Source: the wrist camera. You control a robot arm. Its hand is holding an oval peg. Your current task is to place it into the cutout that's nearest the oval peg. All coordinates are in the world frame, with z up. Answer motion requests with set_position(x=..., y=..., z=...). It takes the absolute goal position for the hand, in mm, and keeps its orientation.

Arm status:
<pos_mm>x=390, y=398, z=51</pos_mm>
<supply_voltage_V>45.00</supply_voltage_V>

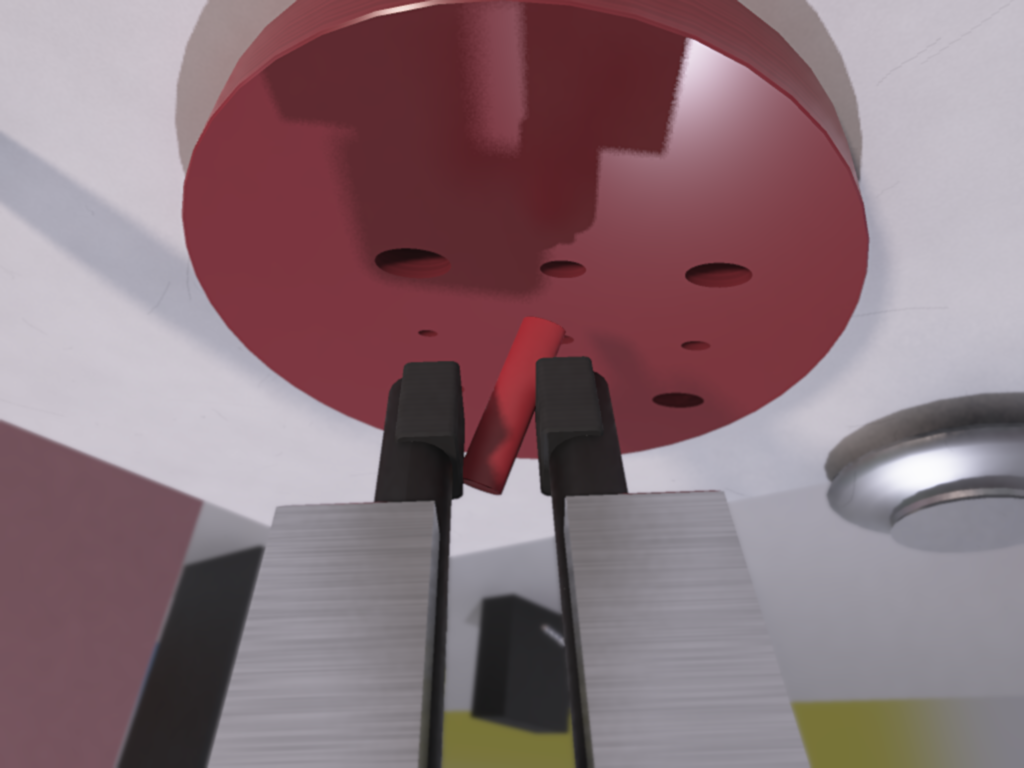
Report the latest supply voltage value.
45.00 V
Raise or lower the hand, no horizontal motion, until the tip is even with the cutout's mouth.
set_position(x=390, y=398, z=36)
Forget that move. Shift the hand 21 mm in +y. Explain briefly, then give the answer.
Now at x=390, y=398, z=51
Move by x=0, y=21, z=0
x: 390 + 0 = 390
y: 398 + 21 = 419
z: 51 + 0 = 51
Final answer: set_position(x=390, y=419, z=51)
